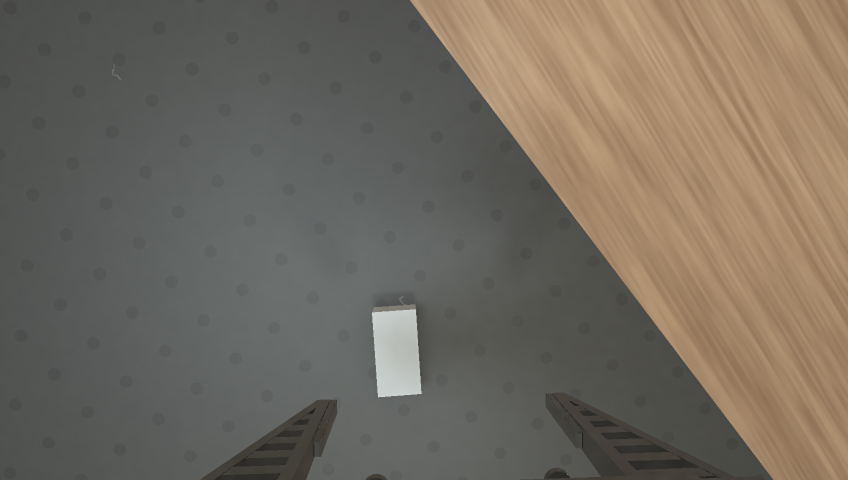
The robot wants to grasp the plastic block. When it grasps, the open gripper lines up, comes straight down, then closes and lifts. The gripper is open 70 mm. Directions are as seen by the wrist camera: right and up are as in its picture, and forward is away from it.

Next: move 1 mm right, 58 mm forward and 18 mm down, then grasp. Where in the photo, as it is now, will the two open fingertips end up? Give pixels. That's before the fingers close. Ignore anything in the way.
(364, 396) and (512, 392)

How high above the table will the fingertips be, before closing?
8 mm

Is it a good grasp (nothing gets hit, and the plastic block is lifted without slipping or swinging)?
No

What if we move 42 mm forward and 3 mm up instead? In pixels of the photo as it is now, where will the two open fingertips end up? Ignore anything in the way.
(356, 363) and (518, 358)

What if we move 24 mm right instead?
(409, 406) and (615, 399)

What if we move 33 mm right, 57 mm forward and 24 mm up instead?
(431, 307) and (580, 304)

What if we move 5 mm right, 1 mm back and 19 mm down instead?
(351, 463) and (560, 456)

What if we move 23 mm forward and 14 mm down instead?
(349, 420) and (528, 415)

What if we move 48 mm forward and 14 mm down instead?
(358, 395) and (515, 390)

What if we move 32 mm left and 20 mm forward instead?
(263, 385) and (447, 380)

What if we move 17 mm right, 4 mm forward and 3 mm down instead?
(388, 409) and (590, 403)
